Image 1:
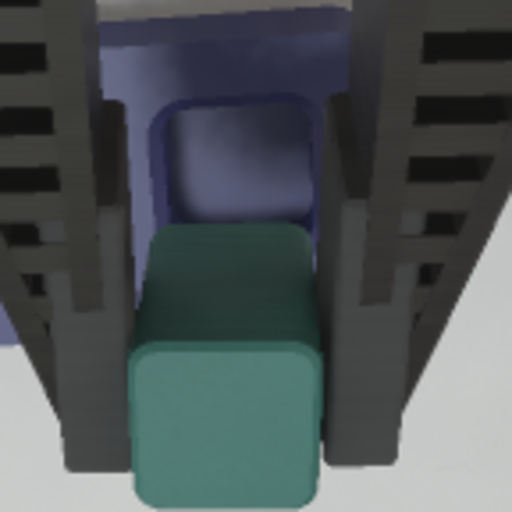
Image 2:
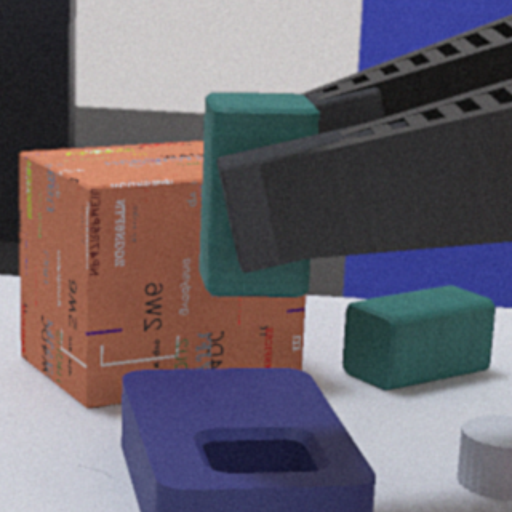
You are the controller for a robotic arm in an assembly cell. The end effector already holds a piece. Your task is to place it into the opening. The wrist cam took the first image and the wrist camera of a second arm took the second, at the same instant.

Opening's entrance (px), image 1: (239, 184)
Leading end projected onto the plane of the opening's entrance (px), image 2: (245, 448)
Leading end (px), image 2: (252, 284)
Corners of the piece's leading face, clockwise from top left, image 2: (201, 271), (292, 272), (306, 297), (211, 296)
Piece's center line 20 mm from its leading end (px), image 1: (227, 370)
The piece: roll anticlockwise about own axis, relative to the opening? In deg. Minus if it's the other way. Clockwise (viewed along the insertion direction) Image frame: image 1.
-3
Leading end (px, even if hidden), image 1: (231, 297)
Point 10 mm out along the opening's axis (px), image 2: (262, 400)
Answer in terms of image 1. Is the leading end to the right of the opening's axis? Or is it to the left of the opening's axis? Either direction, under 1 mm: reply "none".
none
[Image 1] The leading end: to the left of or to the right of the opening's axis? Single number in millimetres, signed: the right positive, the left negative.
-0.4
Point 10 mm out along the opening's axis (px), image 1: (238, 209)
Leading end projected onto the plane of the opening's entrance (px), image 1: (235, 204)
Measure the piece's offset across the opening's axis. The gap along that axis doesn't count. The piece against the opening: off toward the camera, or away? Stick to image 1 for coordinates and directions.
away
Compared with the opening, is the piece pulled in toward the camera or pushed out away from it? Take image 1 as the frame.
Pushed out
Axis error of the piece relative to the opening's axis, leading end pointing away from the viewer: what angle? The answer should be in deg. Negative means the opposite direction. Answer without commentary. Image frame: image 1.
0
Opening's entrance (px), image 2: (260, 449)
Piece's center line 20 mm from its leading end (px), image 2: (257, 177)
